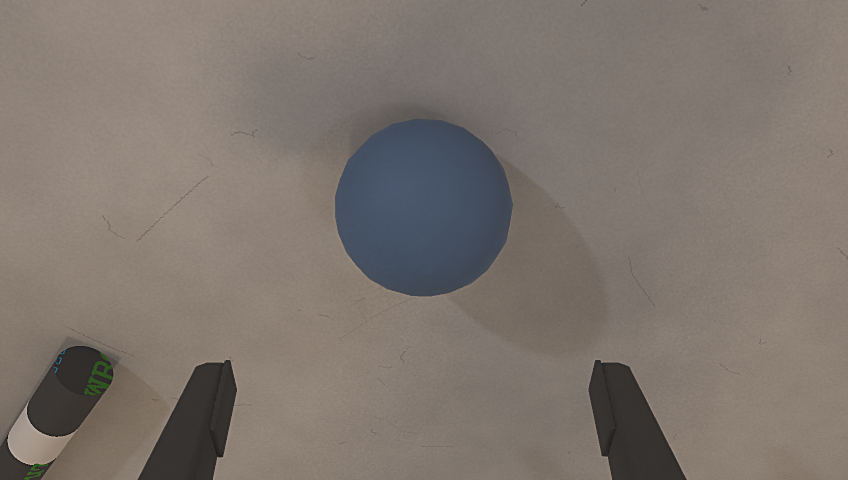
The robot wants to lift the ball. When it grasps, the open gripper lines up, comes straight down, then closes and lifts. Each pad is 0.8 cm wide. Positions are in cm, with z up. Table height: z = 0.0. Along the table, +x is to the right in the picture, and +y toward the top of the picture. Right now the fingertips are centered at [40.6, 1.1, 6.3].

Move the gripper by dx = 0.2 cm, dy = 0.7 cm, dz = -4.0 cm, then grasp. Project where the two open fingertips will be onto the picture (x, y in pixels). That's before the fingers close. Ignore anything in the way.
[272, 197] and [573, 198]

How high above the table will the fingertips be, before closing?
2.3 cm

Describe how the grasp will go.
It's held firmly, and lifts cleanly.
